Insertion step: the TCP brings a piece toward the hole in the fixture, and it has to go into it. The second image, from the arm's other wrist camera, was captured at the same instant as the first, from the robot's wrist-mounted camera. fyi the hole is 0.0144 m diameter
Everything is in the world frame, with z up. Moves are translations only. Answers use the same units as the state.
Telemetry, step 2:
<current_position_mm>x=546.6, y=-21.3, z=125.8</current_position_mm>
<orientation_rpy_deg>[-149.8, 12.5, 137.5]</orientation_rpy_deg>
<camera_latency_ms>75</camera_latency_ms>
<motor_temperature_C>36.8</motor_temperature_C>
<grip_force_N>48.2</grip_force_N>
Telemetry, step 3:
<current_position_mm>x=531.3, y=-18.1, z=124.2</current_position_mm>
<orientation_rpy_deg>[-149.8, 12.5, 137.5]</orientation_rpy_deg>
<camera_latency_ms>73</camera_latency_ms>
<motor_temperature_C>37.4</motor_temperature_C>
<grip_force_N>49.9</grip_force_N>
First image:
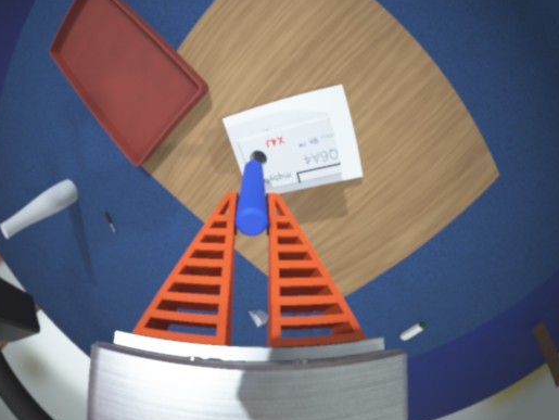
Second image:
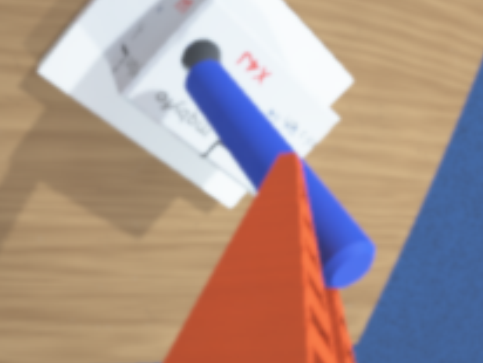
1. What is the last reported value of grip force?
49.9 N
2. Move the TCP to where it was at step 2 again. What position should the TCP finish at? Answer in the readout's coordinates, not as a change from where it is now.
x=546.6, y=-21.3, z=125.8
